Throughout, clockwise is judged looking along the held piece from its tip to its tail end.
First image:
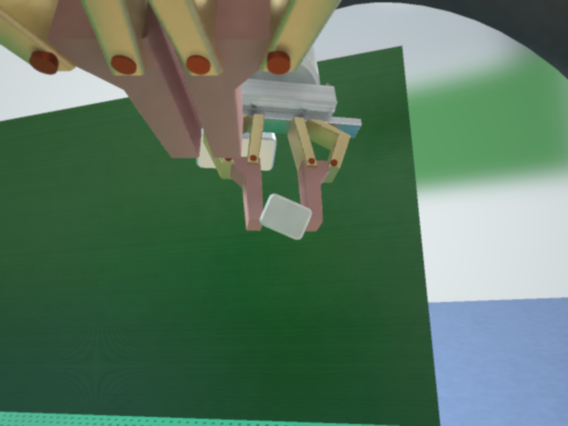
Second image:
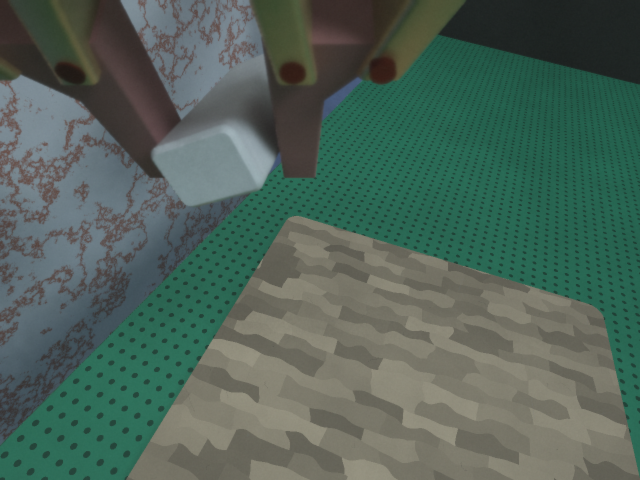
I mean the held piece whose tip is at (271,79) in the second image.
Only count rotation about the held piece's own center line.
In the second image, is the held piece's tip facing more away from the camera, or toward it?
away

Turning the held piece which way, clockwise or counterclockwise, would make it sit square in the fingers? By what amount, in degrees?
counterclockwise, 22°

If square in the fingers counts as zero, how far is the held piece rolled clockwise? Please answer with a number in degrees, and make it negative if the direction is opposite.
+22
